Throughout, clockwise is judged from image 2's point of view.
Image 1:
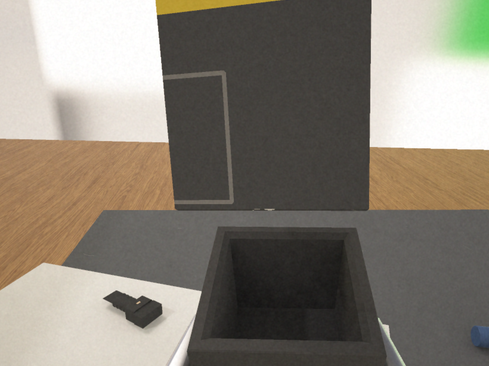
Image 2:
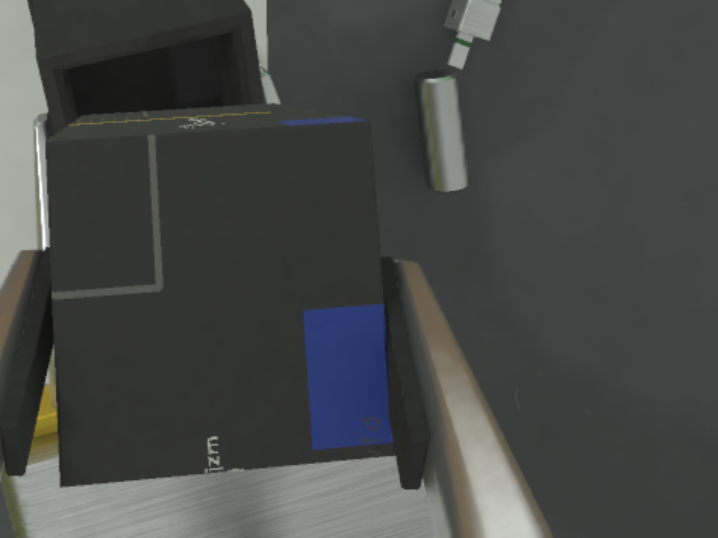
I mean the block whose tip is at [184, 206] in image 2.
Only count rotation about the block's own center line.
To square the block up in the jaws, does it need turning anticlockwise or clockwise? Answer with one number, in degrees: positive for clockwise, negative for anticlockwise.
5

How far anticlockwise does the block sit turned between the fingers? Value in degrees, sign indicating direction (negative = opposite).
5
